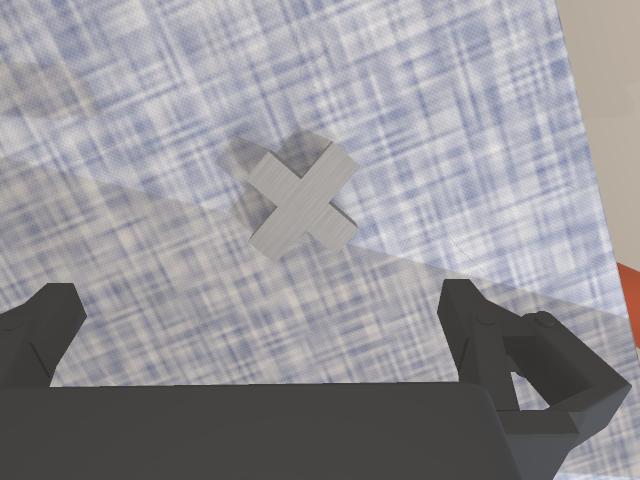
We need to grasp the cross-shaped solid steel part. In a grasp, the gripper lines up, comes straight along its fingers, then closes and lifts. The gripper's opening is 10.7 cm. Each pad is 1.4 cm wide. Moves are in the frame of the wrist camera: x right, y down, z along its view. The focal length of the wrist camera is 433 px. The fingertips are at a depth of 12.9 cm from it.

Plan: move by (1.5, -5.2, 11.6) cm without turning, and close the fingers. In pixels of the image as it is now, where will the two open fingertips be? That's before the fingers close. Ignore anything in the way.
(221, 180) and (410, 179)

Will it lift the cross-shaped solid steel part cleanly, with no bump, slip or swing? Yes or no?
No
